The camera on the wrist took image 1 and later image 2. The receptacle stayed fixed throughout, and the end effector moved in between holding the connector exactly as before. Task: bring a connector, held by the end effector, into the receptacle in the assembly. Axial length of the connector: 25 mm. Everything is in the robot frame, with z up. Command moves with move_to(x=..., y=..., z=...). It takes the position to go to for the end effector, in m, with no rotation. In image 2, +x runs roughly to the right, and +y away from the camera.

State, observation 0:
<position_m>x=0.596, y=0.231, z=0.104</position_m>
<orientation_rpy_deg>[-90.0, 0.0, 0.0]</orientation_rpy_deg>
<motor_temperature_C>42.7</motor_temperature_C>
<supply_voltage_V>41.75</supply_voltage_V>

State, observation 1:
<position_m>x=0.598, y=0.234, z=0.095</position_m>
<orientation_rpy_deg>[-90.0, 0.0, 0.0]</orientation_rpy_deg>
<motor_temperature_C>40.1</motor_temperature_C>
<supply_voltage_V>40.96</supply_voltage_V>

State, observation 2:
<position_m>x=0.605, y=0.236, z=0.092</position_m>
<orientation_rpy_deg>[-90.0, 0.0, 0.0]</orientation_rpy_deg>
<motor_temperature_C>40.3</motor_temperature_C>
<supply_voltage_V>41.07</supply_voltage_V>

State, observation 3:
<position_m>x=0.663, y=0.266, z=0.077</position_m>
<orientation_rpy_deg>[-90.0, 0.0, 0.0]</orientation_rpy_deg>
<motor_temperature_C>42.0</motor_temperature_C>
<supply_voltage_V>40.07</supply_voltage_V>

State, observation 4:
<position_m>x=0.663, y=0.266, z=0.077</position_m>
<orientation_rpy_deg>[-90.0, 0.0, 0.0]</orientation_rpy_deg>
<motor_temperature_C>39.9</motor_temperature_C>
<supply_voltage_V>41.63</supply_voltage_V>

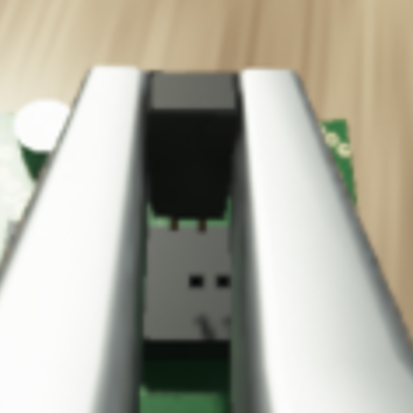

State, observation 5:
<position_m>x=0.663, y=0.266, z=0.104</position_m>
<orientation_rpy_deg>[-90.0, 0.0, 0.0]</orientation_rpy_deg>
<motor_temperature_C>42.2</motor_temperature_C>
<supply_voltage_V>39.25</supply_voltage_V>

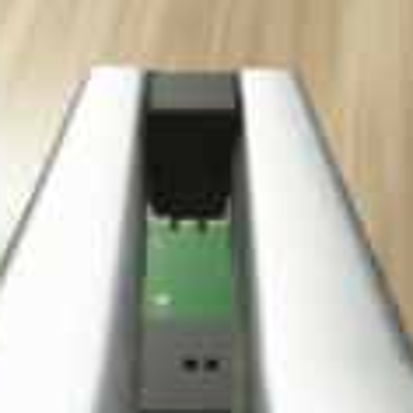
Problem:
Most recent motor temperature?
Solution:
42.2 C

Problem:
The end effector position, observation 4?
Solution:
x=0.663, y=0.266, z=0.077

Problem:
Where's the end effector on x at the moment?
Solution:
0.663

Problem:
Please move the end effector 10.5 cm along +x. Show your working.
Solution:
Now at x=0.663, y=0.266, z=0.104
Move by x=0.105, y=0.000, z=0.000
x: 0.663 + 0.105 = 0.768
y: 0.266 + 0.000 = 0.266
z: 0.104 + 0.000 = 0.104
Final answer: move_to(x=0.768, y=0.266, z=0.104)

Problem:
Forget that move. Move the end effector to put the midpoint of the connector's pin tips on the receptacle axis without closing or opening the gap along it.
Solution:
move_to(x=0.665, y=0.265, z=0.104)
